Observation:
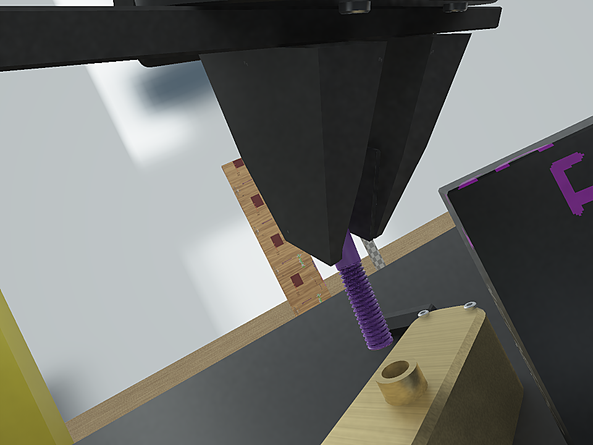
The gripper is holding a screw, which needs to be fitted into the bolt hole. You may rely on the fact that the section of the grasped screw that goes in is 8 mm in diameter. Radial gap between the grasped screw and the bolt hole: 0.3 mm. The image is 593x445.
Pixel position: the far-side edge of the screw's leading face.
(378, 340)
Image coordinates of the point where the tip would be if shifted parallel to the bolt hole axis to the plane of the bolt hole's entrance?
(393, 369)
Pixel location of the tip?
(380, 344)
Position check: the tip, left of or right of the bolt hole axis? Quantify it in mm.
0 mm
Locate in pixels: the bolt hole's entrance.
(395, 369)
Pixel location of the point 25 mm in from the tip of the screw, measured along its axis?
(348, 264)
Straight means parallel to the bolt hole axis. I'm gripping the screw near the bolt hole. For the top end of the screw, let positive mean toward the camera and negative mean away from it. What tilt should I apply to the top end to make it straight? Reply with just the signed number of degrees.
3.9
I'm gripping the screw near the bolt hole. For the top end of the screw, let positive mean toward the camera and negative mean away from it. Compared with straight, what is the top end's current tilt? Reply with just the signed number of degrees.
-3.9
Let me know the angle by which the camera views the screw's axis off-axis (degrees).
72.1 degrees
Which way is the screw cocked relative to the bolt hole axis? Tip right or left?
Left
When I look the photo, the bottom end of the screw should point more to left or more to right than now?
right
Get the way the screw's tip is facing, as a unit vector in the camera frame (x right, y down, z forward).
[0.36, 0.93, -0.08]
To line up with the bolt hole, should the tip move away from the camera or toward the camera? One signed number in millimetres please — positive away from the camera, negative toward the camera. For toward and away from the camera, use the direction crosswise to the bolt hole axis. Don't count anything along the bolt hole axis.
-1
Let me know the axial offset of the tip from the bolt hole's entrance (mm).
8 mm
